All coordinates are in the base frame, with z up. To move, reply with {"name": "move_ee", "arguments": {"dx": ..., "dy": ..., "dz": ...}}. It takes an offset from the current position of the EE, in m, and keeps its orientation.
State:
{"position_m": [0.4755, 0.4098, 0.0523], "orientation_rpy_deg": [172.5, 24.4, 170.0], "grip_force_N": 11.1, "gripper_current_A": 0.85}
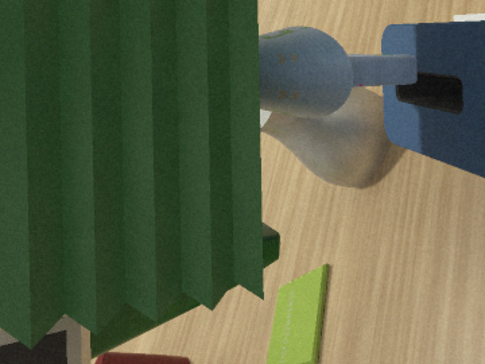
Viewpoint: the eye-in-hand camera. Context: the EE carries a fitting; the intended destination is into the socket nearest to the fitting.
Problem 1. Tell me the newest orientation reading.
[172.5, 24.4, 170.0]

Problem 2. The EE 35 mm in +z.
{"name": "move_ee", "arguments": {"dx": 0.0000, "dy": 0.0000, "dz": 0.0350}}
